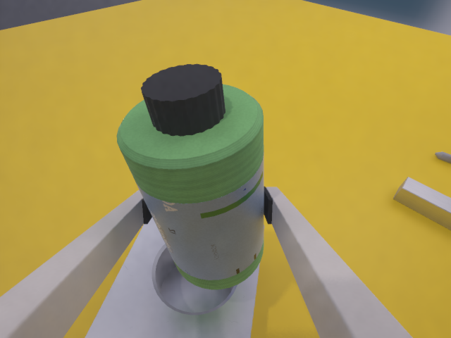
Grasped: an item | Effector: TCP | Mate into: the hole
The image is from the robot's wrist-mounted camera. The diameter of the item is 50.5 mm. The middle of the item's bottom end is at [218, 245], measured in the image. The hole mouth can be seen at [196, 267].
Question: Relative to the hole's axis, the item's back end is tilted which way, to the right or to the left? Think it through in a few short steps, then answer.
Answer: Bottom at [218, 245]
50 mm back along its center line: [204, 185]
If it were straight, that would be at [227, 186]
The difference has a component of 22.6 px to the left
At about 2.32 px/mm, that's 22.6 / 2.32 = 9.7 mm
Its back end leans asin(9.7 / 50) = 11° that way, so its bottom points to the right
Answer: Left

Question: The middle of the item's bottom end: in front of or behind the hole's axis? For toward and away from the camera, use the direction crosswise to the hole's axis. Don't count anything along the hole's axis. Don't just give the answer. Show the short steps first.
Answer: Bottom at [218, 245], hole at [196, 267]
Gap along the axis ≈ 35.8 mm
Pushed straight in, it lands at [214, 273]
Its miss has a component of 4.2 px toward the viewer
Scale that way ≈ 1.47 px/mm
Offset = 4.2 / 1.47 = 2.9 mm
Answer: In front

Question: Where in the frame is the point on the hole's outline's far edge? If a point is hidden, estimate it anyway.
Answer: [200, 233]

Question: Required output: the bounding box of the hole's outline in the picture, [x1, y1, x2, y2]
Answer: [155, 233, 236, 311]

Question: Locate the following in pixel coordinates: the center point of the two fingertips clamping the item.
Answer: [209, 197]

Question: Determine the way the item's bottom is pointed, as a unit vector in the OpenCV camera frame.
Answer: [0.10, 0.72, 0.69]

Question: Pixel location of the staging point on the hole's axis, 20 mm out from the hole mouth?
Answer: [197, 253]
